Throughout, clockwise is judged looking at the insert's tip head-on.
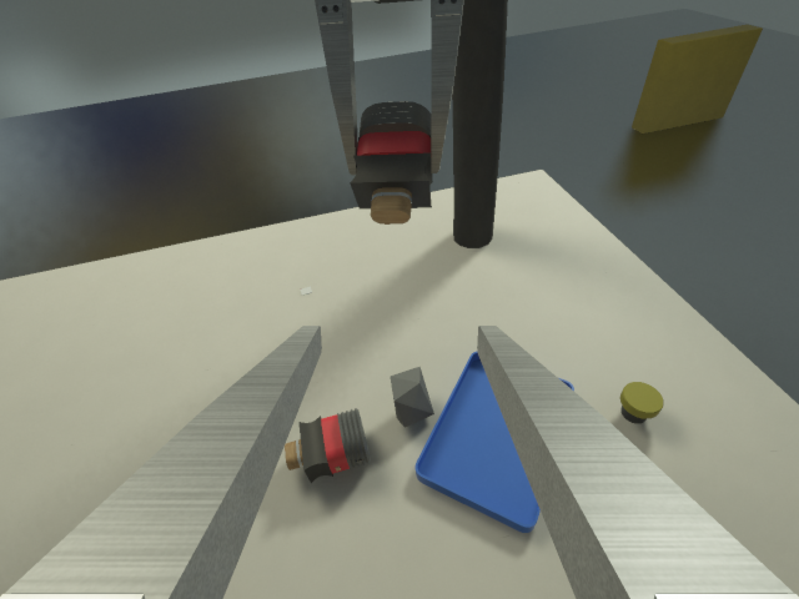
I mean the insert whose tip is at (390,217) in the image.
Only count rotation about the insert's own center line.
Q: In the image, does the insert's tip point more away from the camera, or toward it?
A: toward
